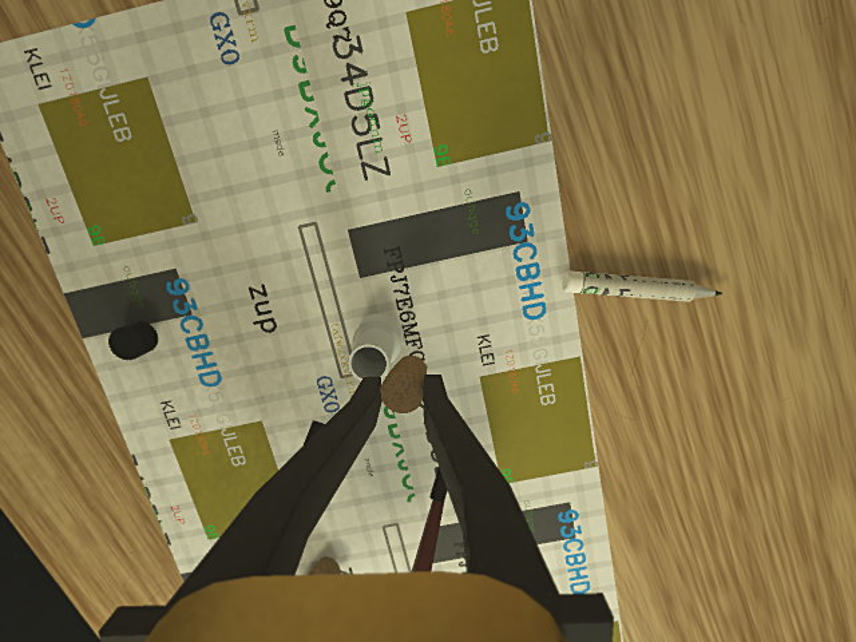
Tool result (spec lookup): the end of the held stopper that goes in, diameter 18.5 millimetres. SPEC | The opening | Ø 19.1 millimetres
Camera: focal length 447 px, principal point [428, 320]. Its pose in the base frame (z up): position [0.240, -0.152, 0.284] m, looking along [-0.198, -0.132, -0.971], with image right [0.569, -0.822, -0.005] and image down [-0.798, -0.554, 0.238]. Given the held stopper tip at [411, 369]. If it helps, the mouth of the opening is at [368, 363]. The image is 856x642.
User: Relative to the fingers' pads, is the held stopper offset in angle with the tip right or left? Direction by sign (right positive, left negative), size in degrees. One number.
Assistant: 5.7
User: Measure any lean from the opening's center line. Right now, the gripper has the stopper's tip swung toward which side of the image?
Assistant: Right
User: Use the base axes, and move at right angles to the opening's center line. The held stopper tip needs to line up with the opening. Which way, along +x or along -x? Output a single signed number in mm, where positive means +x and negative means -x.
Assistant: -14.4
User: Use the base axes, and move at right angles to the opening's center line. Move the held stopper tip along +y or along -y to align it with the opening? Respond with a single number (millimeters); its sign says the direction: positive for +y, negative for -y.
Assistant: 18.7
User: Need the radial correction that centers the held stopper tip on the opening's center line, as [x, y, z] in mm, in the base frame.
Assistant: [-14.4, 18.7, 0.0]
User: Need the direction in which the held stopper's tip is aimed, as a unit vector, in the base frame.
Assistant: [0.05, -0.09, -1.00]
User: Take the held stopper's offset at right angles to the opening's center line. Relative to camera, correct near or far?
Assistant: Far
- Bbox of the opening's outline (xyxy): [351, 346, 386, 380]
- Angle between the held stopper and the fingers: 5.7°
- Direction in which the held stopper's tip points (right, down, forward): [0.10, -0.23, 0.97]
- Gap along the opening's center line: 12.7 mm
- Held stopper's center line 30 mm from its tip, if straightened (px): [408, 392]
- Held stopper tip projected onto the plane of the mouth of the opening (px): [412, 361]
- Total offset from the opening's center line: 23.6 mm
